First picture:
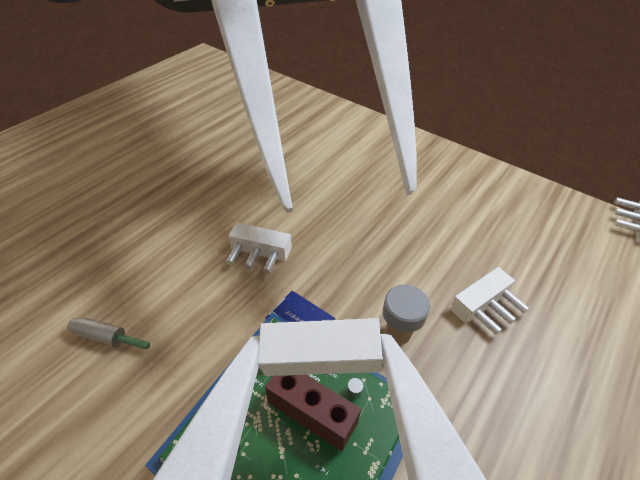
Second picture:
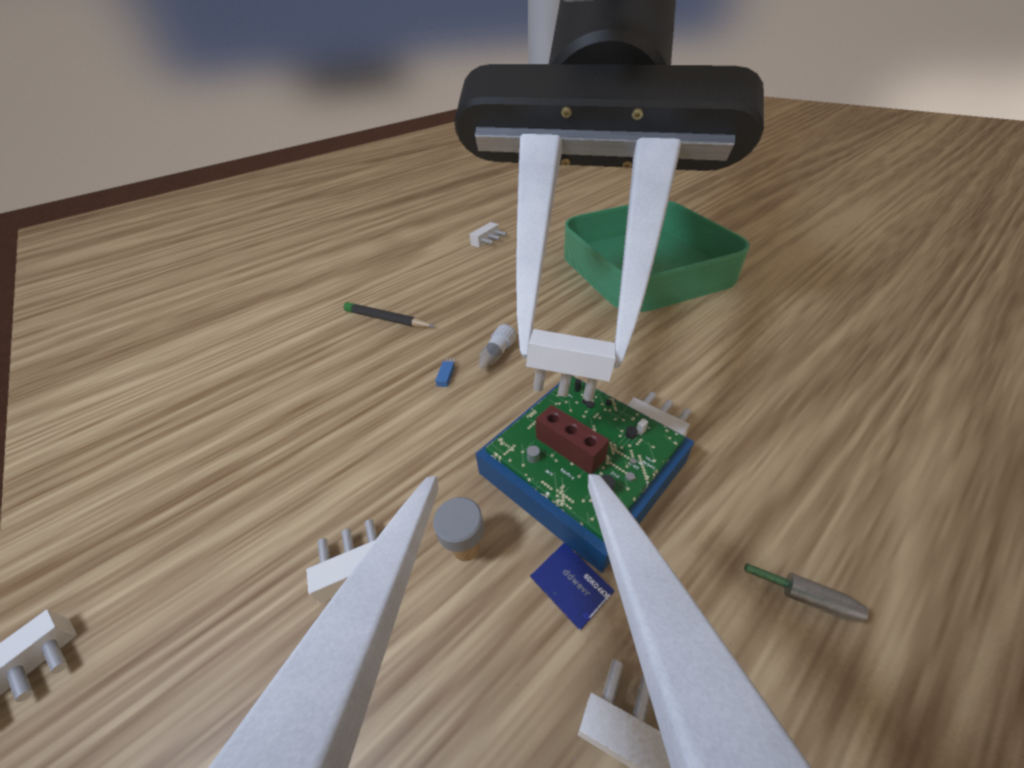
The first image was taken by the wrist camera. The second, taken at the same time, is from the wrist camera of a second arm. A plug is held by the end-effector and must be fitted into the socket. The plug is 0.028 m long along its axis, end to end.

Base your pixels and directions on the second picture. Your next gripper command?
Swing the plug's rear end 7° left and 9° closer to the camera, pivoting on its leading end. Twist it 32° clockwise, as seen from its rear end. Move the plug 5.1 mm right. Then guide it straight in.
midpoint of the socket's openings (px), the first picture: [312, 397]
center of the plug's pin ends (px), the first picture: [326, 368]
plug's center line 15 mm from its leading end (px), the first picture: [322, 354]
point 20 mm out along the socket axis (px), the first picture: [312, 375]
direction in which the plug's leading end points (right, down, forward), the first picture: [0.10, 0.55, 0.83]
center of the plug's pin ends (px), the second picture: [562, 393]
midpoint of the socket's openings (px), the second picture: [571, 428]
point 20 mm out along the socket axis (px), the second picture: [573, 402]
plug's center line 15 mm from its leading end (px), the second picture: [568, 367]
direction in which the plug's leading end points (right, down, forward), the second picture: [-0.09, 0.80, 0.59]
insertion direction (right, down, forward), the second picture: [0.05, 0.72, 0.69]
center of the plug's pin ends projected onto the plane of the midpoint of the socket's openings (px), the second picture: [561, 428]
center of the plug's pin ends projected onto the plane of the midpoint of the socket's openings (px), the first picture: [325, 397]
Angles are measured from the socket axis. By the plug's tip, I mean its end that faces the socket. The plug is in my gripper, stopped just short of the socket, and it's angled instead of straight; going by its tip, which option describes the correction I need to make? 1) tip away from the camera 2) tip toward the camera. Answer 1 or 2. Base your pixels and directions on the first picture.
2
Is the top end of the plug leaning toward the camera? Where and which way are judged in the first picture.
Yes
